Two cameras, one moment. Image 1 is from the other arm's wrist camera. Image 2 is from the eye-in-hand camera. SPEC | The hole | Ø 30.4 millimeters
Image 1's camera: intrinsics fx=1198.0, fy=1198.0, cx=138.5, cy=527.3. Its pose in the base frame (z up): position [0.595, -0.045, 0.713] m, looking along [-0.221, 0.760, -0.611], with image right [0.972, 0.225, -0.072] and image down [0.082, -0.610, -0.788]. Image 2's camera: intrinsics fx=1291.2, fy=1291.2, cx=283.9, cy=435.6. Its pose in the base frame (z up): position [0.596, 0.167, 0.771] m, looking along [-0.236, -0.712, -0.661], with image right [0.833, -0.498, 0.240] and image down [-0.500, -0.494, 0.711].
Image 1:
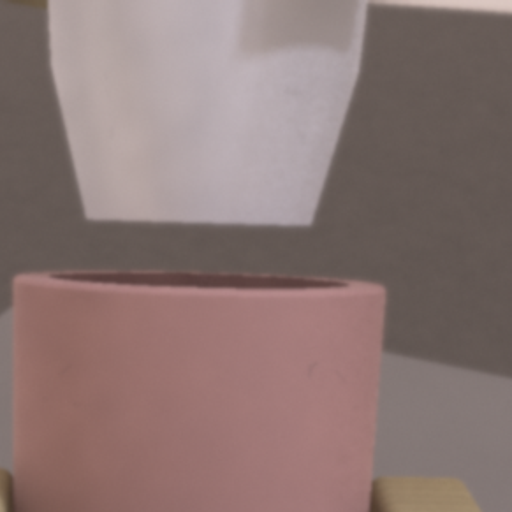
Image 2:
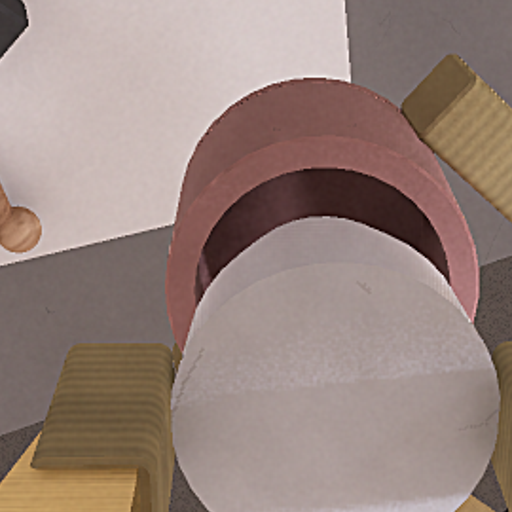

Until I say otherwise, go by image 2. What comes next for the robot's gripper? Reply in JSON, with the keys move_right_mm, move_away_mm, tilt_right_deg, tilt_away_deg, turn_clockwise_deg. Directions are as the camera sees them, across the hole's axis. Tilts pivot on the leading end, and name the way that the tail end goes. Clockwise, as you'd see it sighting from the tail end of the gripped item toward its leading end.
{"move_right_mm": 0.3, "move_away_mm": 0.0, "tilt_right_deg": 0, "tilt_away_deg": 0, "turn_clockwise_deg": 0}
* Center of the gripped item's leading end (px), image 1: [198, 222]
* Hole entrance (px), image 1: [198, 279]
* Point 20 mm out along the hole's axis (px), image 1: [206, 70]
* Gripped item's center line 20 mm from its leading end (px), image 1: [206, 7]
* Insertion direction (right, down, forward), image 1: [-0.03, 0.97, 0.25]
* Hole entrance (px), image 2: [322, 293]
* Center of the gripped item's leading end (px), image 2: [322, 310]
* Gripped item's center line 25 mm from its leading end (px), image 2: [333, 403]
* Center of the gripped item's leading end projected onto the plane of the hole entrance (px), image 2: [319, 293]
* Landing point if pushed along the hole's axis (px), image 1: [196, 279]
